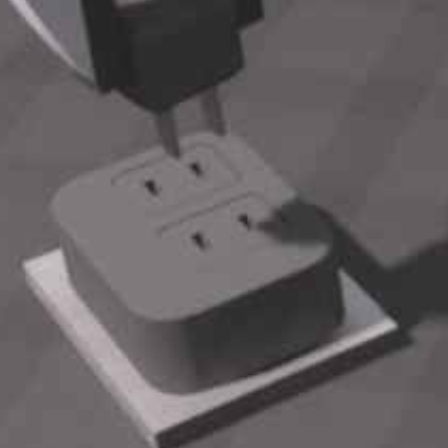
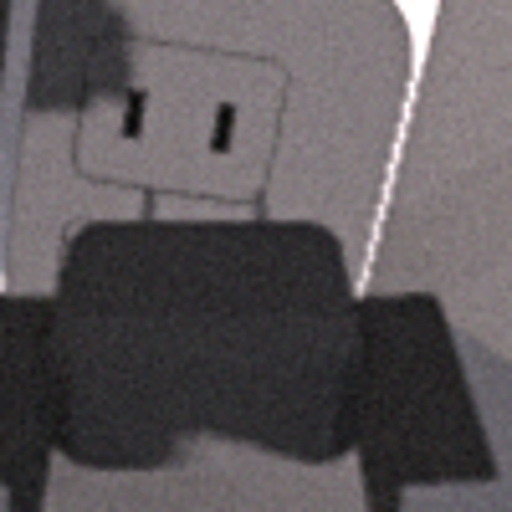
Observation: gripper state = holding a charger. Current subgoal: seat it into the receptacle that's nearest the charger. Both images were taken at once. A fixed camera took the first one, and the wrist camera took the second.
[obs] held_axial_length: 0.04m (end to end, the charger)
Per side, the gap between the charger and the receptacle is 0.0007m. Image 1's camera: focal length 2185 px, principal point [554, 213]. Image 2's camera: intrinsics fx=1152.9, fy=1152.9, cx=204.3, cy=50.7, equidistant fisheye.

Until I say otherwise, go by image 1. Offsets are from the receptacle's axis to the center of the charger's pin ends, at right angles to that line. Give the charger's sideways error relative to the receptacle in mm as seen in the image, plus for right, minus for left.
-3.3 mm
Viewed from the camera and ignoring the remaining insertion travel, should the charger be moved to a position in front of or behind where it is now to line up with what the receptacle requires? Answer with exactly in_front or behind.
behind
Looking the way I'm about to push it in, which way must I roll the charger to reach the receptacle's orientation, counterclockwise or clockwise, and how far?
Clockwise, 10°.
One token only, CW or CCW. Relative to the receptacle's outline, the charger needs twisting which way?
CW
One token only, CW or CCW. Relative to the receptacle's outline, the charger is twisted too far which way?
CCW
